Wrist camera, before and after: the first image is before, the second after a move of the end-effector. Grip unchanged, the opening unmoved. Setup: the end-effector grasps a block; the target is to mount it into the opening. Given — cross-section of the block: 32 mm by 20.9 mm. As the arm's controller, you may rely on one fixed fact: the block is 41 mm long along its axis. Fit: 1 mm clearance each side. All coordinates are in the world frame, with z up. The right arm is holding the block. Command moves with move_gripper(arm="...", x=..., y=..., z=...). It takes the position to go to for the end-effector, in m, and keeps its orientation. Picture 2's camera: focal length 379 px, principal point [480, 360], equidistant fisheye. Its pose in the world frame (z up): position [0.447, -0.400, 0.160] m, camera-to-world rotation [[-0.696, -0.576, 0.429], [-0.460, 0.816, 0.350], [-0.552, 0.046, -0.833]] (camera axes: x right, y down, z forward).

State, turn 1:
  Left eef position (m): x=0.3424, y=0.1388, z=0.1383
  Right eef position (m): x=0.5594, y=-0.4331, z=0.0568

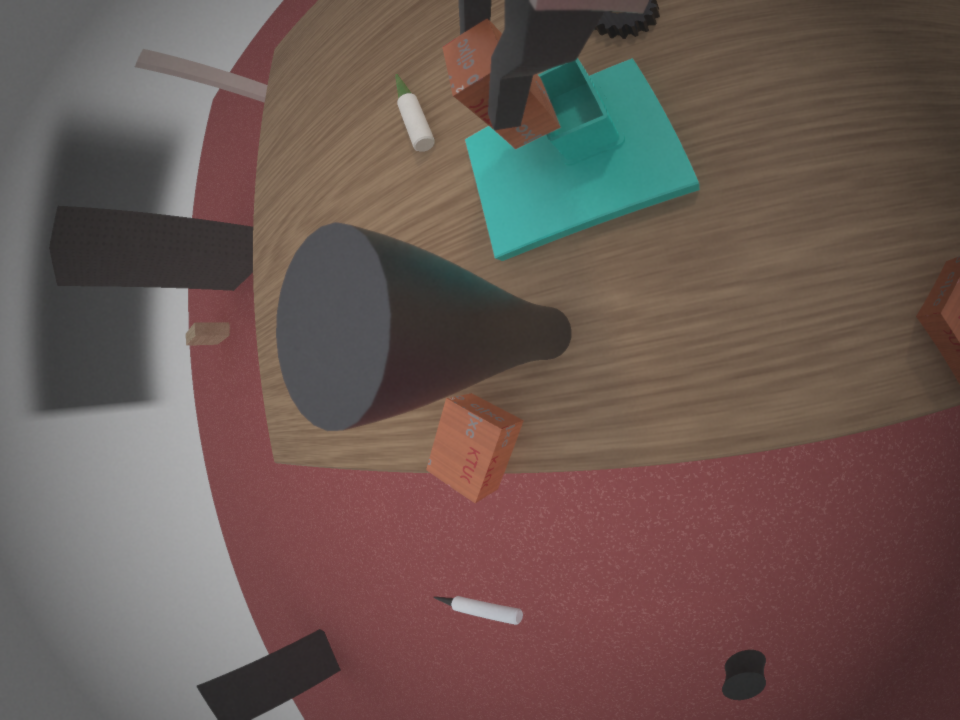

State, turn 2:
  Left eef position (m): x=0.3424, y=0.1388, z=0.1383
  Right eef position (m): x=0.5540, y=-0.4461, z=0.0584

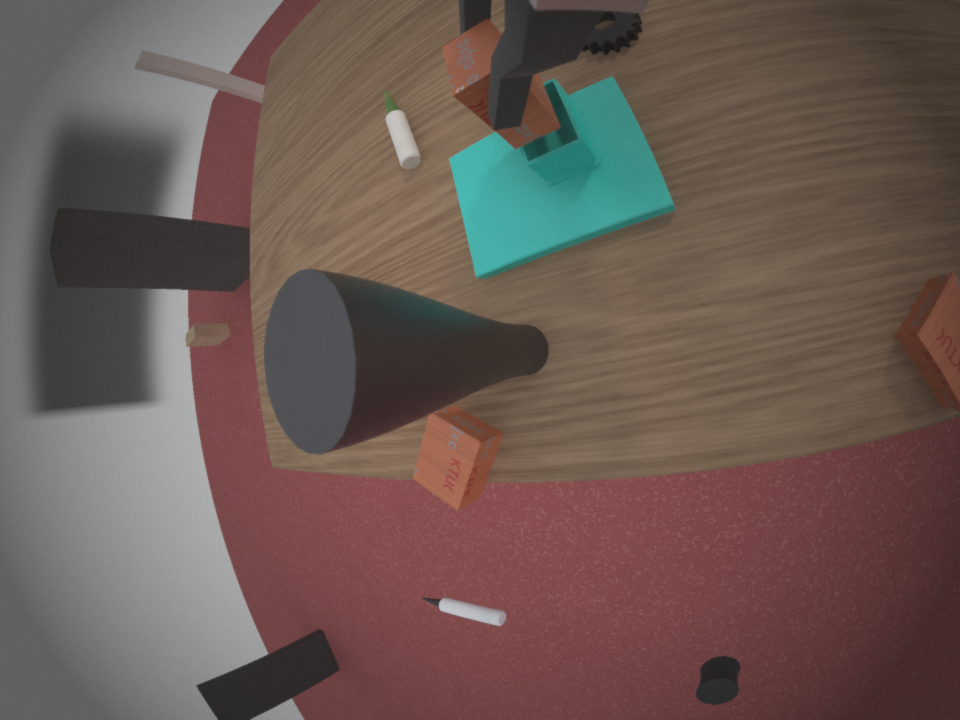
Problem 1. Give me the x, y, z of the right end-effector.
x=0.5540, y=-0.4461, z=0.0584
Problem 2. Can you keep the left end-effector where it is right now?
move_gripper(arm="left", x=0.3424, y=0.1388, z=0.1383)
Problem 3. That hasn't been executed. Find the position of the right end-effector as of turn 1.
x=0.5594, y=-0.4331, z=0.0568
